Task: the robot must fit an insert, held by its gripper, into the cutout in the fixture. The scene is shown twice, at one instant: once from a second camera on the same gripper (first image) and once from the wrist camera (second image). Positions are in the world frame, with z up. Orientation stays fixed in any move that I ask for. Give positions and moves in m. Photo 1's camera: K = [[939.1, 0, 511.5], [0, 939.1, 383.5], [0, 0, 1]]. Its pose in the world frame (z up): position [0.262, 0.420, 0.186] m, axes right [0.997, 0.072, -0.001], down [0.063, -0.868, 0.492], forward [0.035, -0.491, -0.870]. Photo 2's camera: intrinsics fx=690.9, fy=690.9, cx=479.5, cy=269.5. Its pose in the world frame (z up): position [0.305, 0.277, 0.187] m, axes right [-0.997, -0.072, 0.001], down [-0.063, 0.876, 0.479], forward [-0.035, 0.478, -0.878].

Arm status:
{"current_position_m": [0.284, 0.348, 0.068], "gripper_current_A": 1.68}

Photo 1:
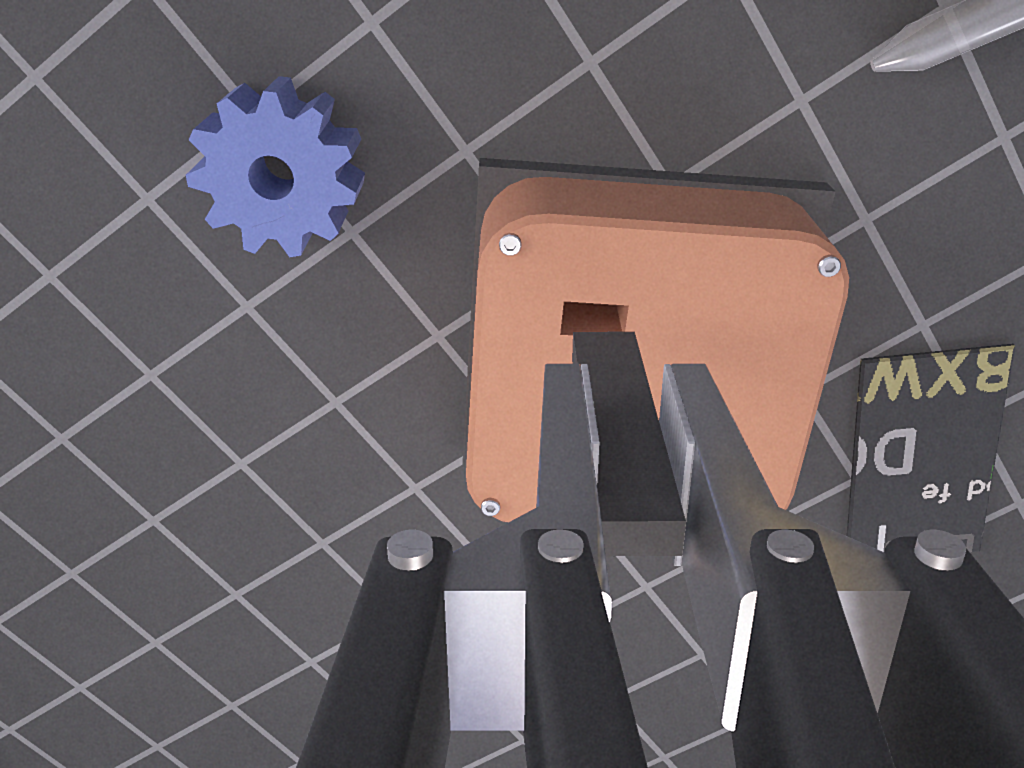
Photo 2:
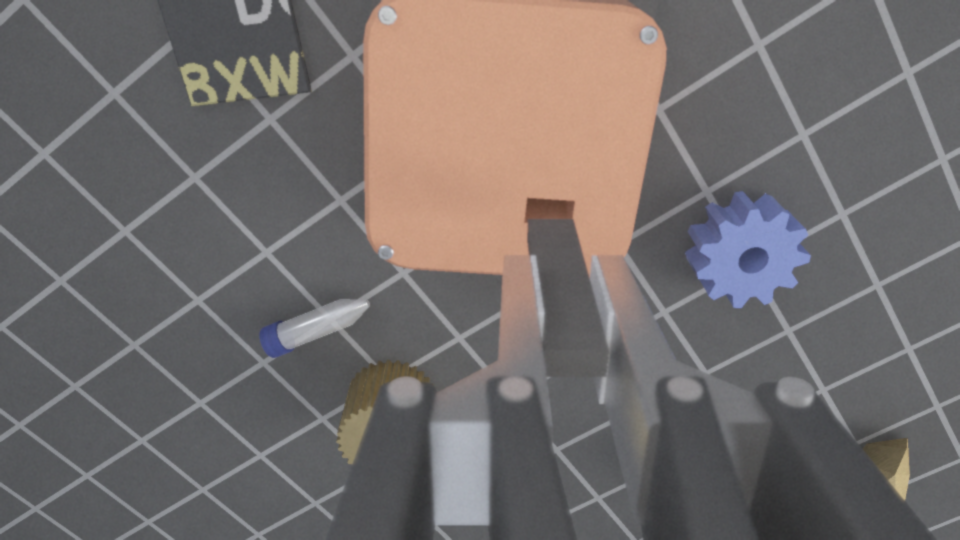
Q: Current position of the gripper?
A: [0.284, 0.348, 0.068]

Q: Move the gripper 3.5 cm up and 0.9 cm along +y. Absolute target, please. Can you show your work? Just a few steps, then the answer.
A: Now at [0.284, 0.348, 0.068]
Move by [0.000, 0.009, 0.035]
x: 0.284 + 0.000 = 0.284
y: 0.348 + 0.009 = 0.357
z: 0.068 + 0.035 = 0.103
So: [0.284, 0.357, 0.103]
